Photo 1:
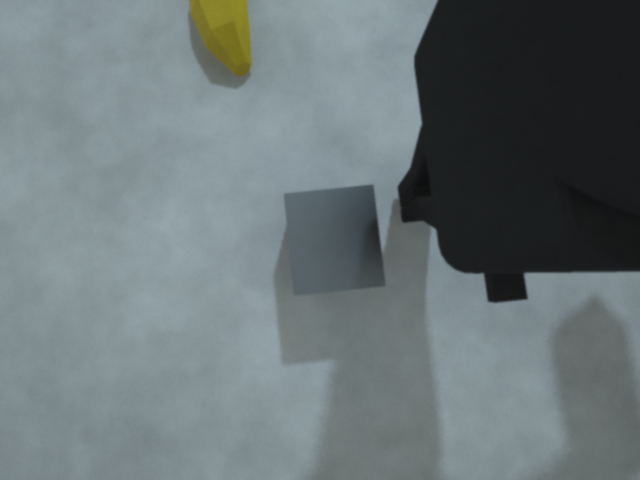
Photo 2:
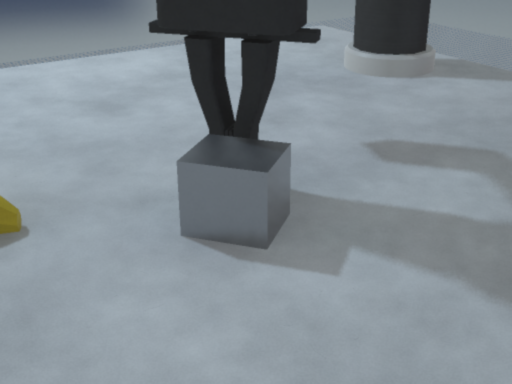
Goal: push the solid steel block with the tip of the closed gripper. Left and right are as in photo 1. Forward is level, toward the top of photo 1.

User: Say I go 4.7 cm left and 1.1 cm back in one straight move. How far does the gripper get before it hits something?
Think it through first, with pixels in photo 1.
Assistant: Path of the gripper's tip: [416, 202] to [332, 222]
Height above the table: 0.8 cm to 0.8 cm
After 1.9 cm, a finger hits the solid steel block at [373, 188].
Answer: About 1.9 cm
